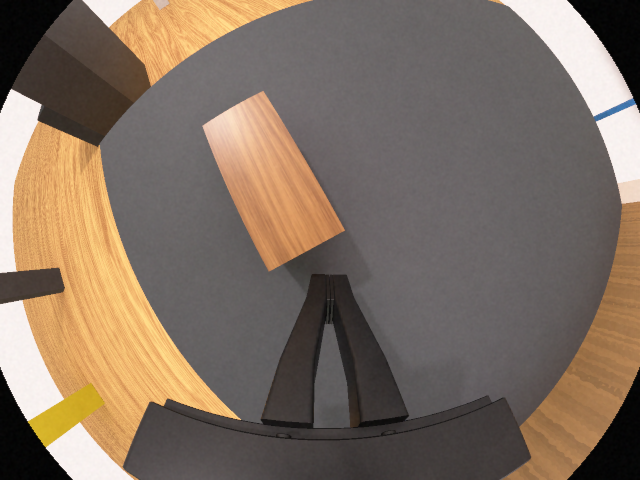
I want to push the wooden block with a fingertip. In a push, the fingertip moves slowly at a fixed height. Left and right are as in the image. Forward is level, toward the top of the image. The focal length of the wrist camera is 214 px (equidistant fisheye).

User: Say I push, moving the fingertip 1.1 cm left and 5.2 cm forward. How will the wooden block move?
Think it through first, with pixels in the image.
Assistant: The push goes from (328, 286) to (311, 209).
In the image, it goes mostly up.
The center of mass is at (270, 179).
The push's line passes right of the center of mass.
Pushing up, right of the center of mass, turns it counterclockwise.
Answer: It slides, and turns counterclockwise by about 10° (seen from above).
